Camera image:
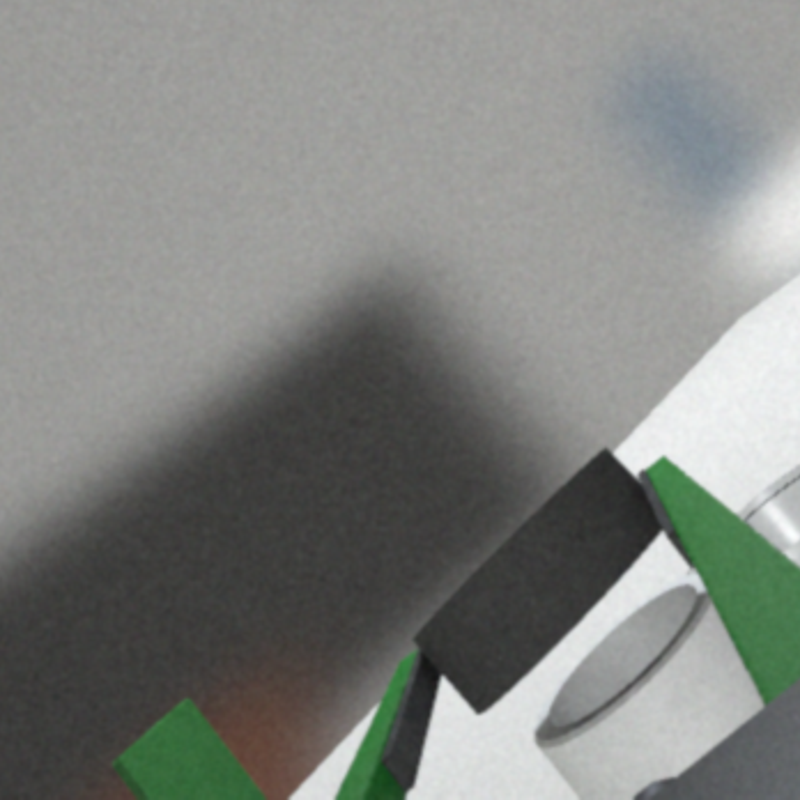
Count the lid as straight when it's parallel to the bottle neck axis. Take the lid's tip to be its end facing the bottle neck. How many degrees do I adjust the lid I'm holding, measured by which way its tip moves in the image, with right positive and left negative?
-3°

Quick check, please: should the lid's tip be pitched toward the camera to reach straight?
No

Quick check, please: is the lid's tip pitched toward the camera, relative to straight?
Yes

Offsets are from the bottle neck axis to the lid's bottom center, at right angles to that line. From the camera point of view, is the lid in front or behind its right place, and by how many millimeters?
In front, 8.2 mm

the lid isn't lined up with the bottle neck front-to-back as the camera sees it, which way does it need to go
back, away from the camera

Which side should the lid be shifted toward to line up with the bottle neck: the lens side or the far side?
the far side
